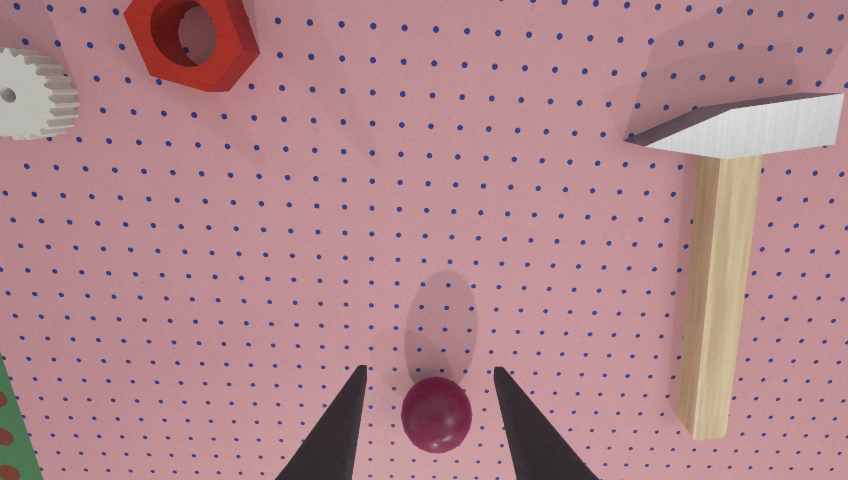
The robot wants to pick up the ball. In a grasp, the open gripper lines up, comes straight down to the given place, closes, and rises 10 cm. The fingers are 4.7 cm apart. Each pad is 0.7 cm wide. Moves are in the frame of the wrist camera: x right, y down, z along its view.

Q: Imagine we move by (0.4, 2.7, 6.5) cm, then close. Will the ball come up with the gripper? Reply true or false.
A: false

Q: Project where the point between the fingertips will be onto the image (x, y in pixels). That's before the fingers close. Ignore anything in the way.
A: (436, 385)

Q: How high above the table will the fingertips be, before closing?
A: 1.7 cm

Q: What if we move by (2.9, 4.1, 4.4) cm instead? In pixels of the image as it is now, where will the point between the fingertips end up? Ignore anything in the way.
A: (489, 428)

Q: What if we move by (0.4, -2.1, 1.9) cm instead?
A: (440, 306)

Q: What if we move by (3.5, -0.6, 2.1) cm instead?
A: (513, 341)

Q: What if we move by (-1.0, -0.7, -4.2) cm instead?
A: (395, 393)

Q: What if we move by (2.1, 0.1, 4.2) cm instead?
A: (474, 346)
